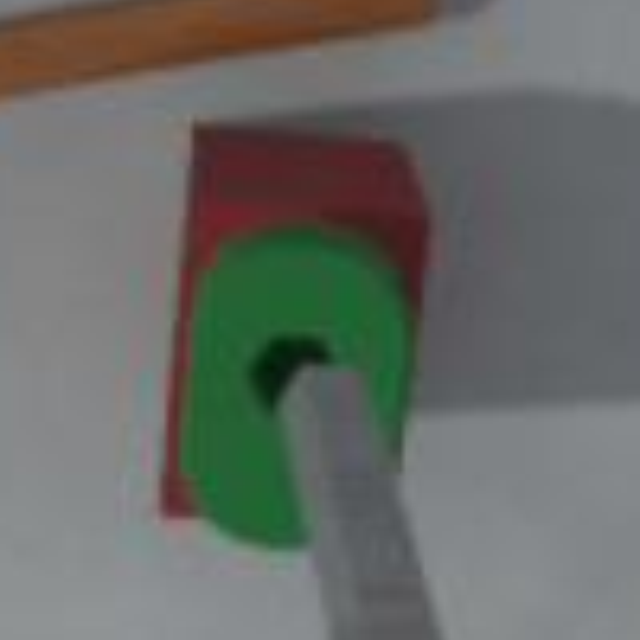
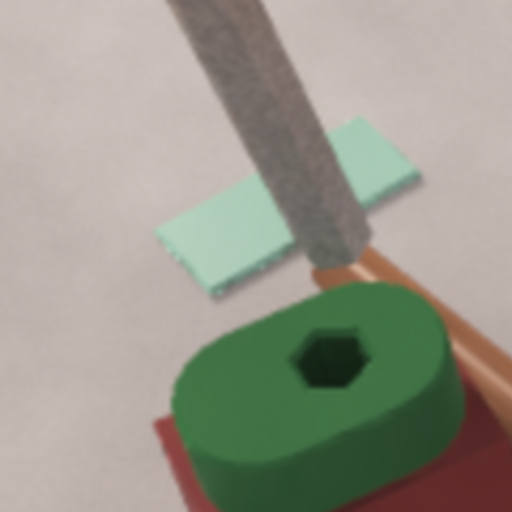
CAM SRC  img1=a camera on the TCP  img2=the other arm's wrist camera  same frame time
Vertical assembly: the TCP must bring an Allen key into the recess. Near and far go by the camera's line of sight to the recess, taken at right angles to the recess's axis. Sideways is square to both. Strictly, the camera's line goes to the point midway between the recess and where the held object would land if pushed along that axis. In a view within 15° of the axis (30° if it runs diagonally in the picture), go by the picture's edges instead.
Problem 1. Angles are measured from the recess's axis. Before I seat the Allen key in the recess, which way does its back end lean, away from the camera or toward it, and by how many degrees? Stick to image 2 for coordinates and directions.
Toward the camera, by 6 degrees.

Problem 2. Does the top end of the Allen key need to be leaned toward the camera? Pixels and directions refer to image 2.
No

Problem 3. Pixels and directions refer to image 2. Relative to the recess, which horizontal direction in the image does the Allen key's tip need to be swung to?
Left

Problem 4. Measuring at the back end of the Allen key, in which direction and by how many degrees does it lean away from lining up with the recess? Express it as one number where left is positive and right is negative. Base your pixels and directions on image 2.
+7°

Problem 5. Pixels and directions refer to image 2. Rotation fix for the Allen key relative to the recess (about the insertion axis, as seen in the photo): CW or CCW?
CW
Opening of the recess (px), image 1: (295, 376)
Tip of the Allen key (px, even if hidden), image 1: (324, 398)
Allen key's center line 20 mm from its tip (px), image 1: (353, 509)
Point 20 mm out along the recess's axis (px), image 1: (302, 444)
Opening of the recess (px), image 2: (331, 358)
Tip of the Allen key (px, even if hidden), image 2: (337, 242)
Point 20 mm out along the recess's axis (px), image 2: (294, 236)
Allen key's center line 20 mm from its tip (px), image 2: (279, 129)
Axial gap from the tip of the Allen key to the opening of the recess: 18.3 mm
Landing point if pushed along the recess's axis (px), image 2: (369, 353)
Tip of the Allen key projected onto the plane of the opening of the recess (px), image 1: (316, 340)
